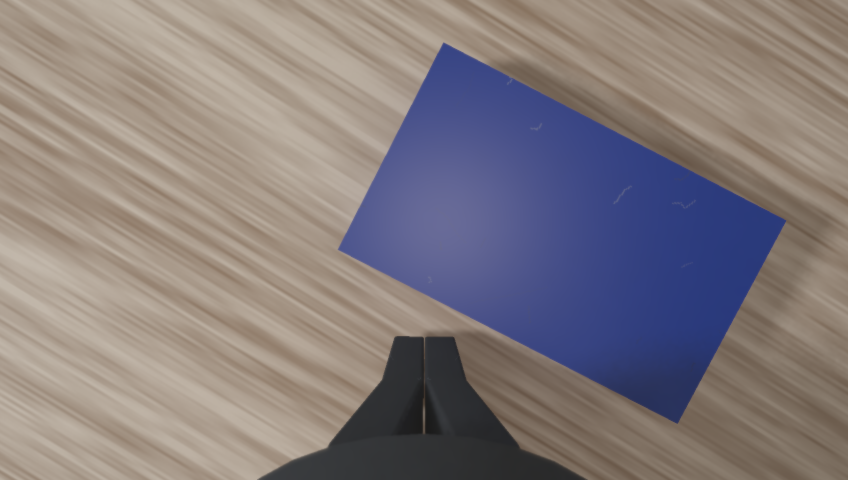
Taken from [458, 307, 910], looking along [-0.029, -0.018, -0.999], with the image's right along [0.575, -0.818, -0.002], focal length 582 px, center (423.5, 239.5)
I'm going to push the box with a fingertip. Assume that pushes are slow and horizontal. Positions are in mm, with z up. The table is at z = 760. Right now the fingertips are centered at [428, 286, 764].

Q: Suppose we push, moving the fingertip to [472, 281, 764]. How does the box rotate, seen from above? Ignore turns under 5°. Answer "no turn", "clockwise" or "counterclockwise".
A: no turn

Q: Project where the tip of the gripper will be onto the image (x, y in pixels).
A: [545, 235]
